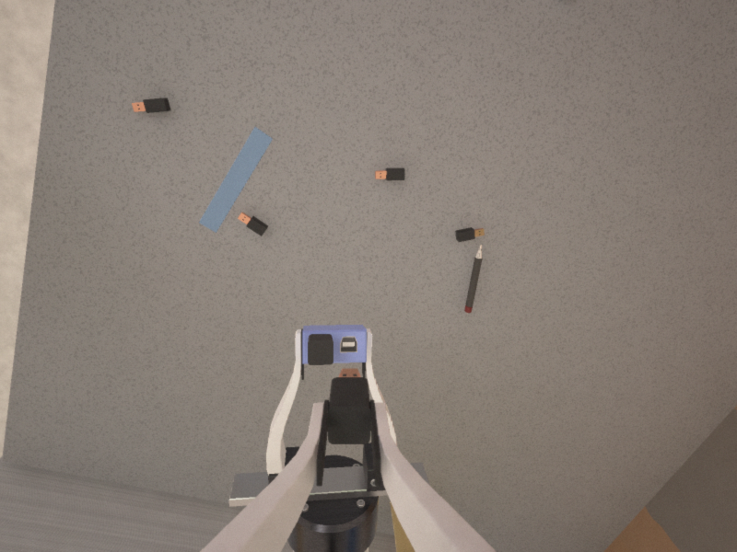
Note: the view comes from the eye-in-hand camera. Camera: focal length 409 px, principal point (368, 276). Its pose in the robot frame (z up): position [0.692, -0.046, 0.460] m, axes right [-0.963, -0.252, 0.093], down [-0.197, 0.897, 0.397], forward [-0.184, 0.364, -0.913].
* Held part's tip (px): (349, 377)
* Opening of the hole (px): (348, 344)
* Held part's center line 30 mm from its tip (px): (349, 421)
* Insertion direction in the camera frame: [-0.13, -0.01, 0.99]

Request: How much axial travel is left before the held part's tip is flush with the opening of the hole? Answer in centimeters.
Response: Hard to tell from nearly end-on: about 5.10 to 7.40 cm. A look from the side would settle it.
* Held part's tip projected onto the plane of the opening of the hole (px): (339, 345)

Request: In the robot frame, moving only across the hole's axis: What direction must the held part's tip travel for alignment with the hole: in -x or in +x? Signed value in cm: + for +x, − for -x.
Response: -0.48

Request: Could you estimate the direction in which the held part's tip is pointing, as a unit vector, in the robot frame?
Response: [-0.11, 0.20, -0.97]

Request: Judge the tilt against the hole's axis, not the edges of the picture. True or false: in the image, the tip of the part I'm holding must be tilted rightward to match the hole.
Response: False

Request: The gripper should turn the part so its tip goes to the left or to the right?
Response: So the tip goes to the left.

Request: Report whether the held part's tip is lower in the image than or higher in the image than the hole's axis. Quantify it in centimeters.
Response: Lower, 0.04 cm

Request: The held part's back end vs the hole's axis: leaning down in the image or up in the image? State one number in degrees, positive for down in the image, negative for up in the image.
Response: 10

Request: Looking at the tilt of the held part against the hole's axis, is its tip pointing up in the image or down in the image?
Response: Up

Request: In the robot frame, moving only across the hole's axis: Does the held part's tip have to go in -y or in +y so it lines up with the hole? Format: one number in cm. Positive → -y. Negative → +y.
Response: 0.14

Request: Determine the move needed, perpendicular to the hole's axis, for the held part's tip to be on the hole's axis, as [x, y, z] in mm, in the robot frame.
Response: [-4.8, -1.4, -0.3]
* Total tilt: 11 degrees
